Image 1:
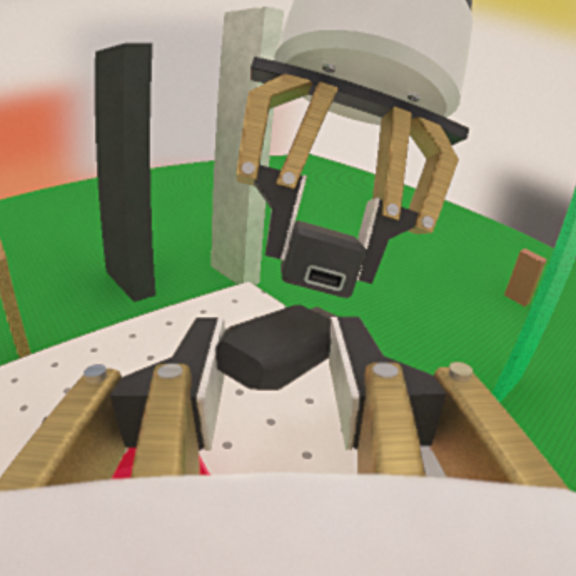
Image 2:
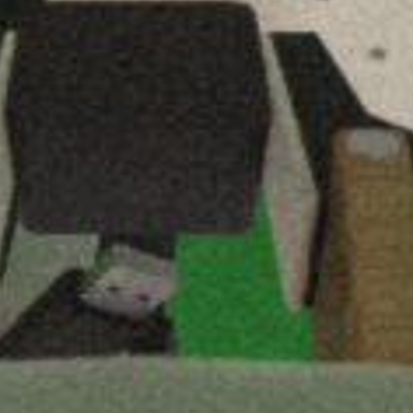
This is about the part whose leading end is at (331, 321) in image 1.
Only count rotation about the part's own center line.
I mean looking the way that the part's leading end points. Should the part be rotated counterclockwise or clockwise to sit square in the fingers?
Counterclockwise

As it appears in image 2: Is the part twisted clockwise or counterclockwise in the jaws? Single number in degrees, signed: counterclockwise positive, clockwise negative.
+19

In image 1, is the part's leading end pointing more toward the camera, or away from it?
Away

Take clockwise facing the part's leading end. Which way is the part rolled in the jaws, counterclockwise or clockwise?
Counterclockwise
